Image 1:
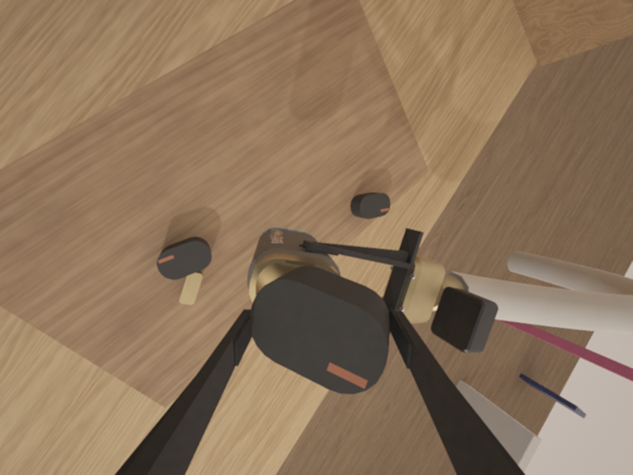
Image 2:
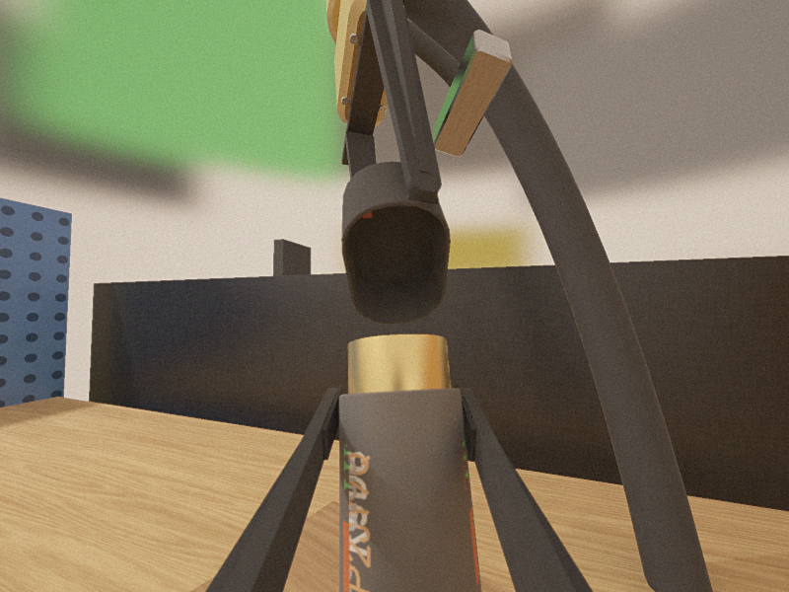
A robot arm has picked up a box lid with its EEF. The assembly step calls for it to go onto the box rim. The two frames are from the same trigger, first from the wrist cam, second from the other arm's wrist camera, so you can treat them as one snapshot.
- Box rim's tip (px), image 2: (394, 348)
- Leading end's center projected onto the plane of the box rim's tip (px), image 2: (401, 341)
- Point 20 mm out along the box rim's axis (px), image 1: (300, 304)
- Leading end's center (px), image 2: (397, 273)
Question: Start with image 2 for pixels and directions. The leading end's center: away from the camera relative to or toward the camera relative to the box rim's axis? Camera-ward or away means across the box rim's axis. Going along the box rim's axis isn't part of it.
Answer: Toward
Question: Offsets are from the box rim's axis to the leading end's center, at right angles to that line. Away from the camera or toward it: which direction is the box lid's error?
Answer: Toward the camera.
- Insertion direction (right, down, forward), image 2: [0.05, 0.95, -0.30]
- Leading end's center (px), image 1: (330, 310)
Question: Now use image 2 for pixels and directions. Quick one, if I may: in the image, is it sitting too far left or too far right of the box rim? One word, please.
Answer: right
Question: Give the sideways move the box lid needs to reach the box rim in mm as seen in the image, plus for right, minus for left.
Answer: -3 mm
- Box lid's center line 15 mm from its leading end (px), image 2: (394, 249)
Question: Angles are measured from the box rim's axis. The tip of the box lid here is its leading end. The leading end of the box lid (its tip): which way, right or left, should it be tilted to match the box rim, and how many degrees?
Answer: Left, 3°
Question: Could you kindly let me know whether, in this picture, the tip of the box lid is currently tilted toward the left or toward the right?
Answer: The tip is tilted toward the right.
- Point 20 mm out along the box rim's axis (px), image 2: (392, 300)
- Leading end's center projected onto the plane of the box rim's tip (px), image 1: (321, 291)
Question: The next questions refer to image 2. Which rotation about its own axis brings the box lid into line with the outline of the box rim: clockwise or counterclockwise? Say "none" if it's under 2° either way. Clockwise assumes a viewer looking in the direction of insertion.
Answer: Counterclockwise
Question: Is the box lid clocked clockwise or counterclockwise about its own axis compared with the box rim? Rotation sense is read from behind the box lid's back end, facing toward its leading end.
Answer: Clockwise
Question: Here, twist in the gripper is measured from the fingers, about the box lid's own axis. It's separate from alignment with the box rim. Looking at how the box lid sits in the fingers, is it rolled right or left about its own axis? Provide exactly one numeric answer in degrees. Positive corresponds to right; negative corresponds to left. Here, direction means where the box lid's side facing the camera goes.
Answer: -17
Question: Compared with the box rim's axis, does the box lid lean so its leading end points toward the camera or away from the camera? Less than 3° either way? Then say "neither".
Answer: Toward
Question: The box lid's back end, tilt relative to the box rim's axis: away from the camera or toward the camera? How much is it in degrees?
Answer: 26° away
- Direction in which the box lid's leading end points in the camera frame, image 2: [0.11, 0.72, -0.68]
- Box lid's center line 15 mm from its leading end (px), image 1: (322, 321)
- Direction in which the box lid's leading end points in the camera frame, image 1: [0.28, -0.10, 0.96]
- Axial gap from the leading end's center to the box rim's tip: 26 mm
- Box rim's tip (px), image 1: (297, 290)
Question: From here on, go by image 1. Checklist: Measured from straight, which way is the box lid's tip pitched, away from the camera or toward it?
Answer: The tip is pitched 13° away from the camera.
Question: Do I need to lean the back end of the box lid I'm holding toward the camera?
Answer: No.
